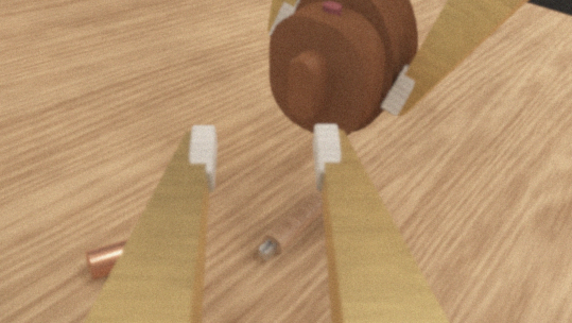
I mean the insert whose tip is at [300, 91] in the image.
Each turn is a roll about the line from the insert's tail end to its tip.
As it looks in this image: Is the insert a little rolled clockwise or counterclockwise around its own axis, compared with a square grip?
counterclockwise
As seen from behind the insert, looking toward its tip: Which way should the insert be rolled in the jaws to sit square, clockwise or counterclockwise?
counterclockwise
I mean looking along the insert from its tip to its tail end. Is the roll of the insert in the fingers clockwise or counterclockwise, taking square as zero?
counterclockwise
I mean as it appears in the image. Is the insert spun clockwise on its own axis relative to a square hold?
no
